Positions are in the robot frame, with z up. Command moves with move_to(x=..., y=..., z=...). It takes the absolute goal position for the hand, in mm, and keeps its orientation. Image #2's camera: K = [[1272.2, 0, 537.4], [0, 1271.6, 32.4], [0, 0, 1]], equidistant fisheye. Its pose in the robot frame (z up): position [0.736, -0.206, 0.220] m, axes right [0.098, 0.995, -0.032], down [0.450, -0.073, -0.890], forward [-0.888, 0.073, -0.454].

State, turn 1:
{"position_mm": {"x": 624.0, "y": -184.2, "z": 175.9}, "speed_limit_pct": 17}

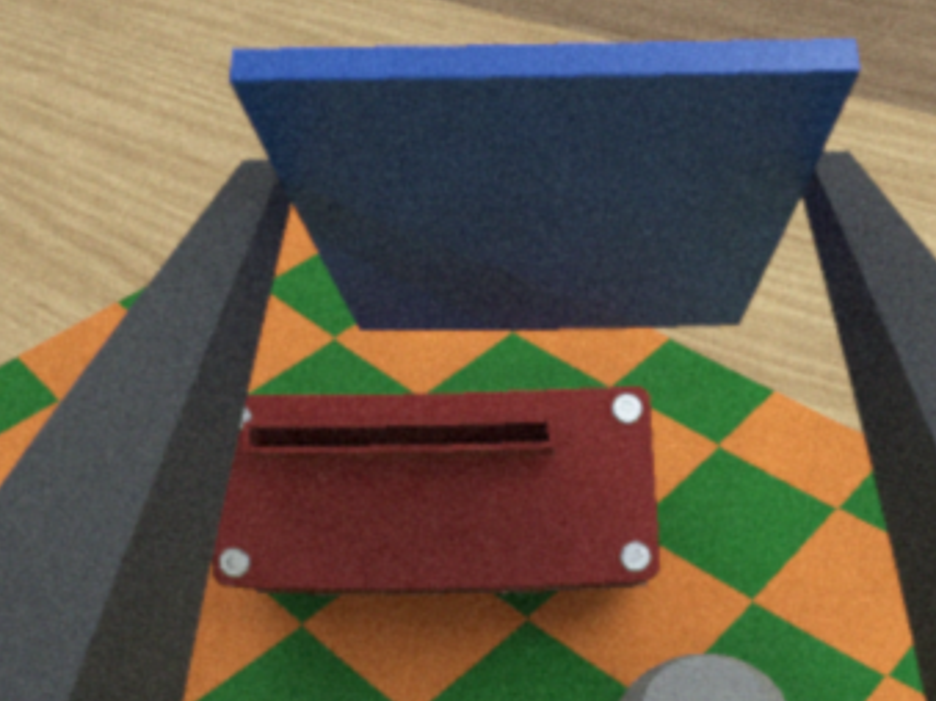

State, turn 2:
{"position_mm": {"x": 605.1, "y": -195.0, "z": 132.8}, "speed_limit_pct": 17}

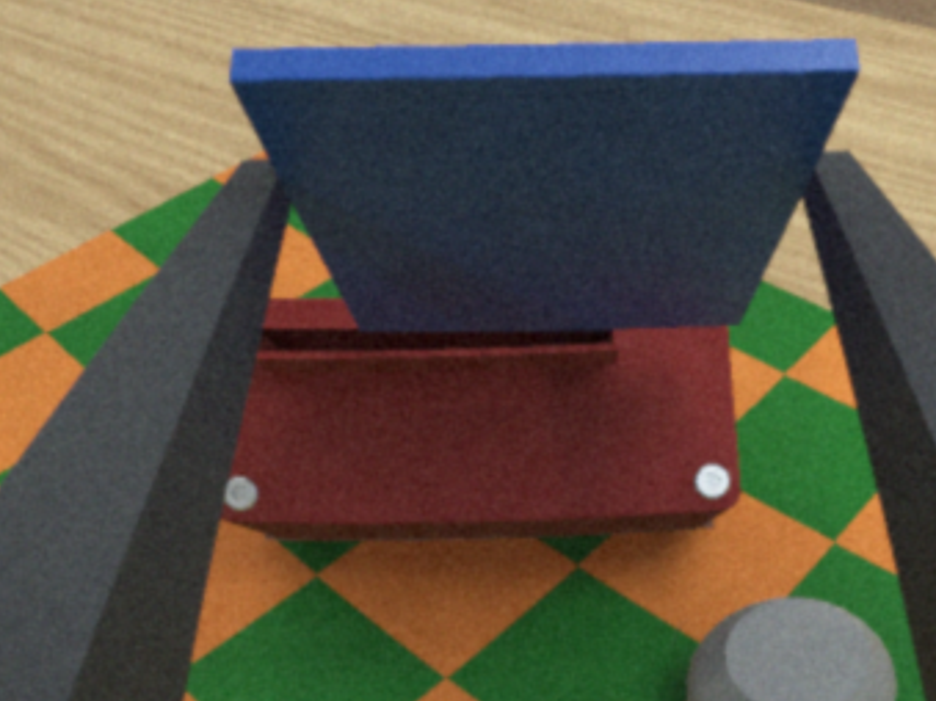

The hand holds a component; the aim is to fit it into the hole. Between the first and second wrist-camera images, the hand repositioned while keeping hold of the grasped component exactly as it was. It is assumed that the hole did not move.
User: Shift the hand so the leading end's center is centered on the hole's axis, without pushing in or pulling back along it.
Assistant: move_to(x=602.6, y=-216.0, z=133.5)
